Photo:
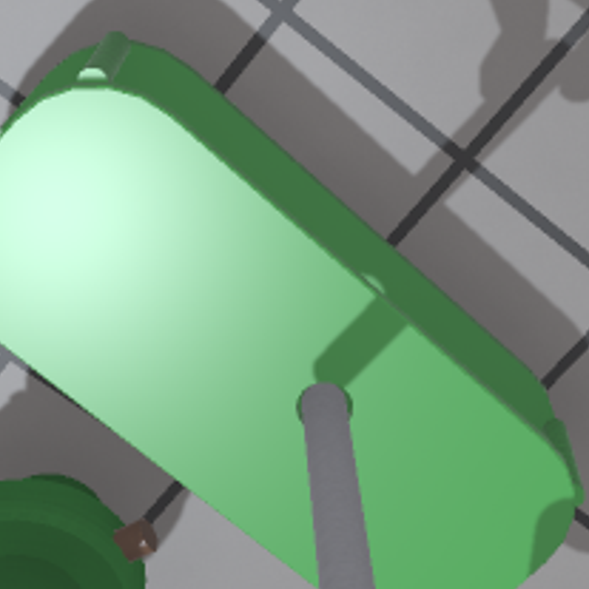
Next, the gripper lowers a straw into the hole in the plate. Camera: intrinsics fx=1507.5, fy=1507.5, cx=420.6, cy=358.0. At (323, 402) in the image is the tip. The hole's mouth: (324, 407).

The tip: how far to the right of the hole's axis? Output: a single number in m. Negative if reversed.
0.000

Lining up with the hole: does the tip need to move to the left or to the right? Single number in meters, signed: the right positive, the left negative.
0.000

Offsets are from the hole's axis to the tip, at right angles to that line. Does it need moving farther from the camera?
Yes.

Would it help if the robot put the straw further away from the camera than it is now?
Yes

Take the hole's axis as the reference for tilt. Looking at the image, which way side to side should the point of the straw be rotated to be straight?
Right

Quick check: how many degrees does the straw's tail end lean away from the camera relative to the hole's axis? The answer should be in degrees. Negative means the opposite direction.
0

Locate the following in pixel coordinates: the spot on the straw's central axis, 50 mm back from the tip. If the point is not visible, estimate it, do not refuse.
(343, 557)

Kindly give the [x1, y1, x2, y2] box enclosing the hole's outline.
[296, 382, 353, 432]

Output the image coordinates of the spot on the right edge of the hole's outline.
(353, 408)

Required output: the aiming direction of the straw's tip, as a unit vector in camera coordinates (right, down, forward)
[-0.11, -0.41, 0.90]

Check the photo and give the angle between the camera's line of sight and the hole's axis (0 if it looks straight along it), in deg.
27°

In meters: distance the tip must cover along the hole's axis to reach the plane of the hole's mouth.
0.008 m

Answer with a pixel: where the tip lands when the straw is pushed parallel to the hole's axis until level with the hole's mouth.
(324, 383)
